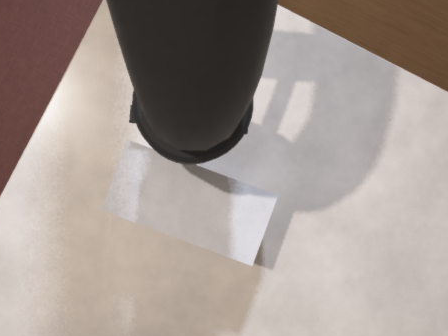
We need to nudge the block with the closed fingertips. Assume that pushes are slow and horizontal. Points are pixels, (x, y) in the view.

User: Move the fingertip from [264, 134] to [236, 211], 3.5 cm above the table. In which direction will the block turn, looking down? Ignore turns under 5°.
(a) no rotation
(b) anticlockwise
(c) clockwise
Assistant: c
